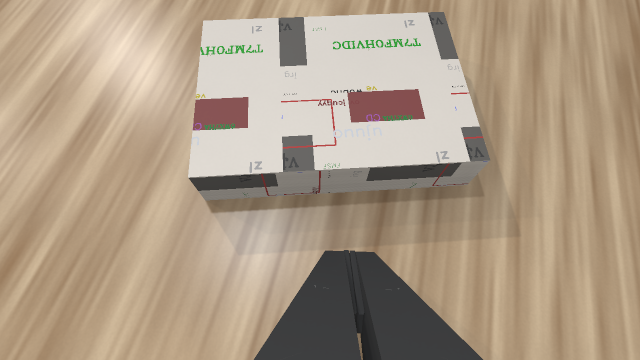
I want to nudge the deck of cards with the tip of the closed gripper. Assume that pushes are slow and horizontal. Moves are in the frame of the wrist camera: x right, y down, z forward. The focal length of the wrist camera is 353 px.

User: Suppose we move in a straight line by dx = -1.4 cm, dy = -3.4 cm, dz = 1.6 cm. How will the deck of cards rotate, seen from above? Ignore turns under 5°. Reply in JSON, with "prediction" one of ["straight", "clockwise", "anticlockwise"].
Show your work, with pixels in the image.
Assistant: The push goes from (348, 258) to (304, 153).
In the image, it goes mostly up.
The center of mass is at (331, 100).
The push's line passes left of the center of mass.
Pushing up, left of the center of mass, turns it clockwise.
Answer: {"prediction": "clockwise"}
